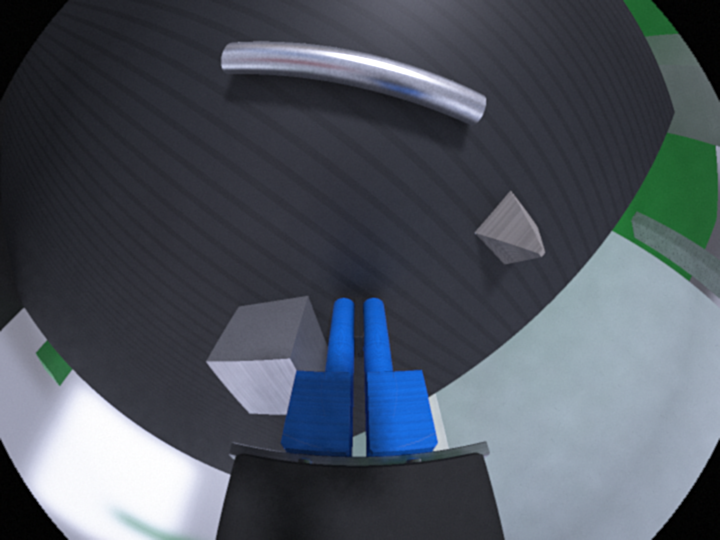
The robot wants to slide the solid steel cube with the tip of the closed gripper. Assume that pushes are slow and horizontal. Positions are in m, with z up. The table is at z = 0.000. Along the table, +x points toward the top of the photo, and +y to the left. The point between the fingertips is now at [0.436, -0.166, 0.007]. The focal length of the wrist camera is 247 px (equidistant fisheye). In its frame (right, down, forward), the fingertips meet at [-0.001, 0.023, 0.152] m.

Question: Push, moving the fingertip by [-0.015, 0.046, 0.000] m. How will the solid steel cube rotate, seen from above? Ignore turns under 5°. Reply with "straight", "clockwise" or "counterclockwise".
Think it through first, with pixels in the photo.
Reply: The push goes from [358, 307] to [290, 324].
In the photo, it goes mostly left.
The center of mass is at [276, 358]. Projected to the push's height, it's at [282, 338].
The push's line passes above the center of mass.
Pushing left, above the center of mass, turns it counterclockwise.
Answer: counterclockwise

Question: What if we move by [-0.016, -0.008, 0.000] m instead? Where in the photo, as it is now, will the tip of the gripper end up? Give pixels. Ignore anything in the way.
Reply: [371, 327]
